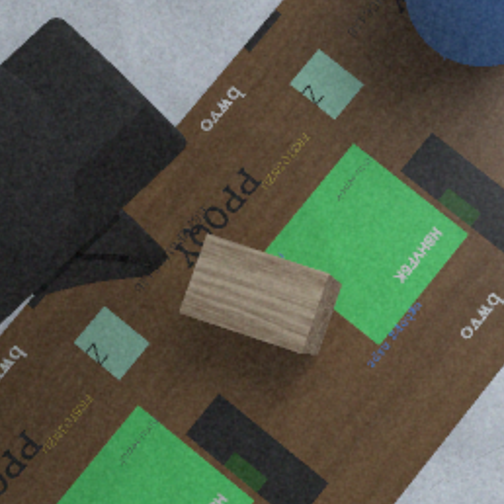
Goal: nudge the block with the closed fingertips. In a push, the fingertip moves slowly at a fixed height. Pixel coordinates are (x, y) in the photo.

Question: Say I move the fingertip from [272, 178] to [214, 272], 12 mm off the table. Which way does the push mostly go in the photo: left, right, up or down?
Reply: down

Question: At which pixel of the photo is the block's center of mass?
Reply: [266, 297]

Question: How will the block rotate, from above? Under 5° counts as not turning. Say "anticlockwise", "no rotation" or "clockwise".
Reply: anticlockwise
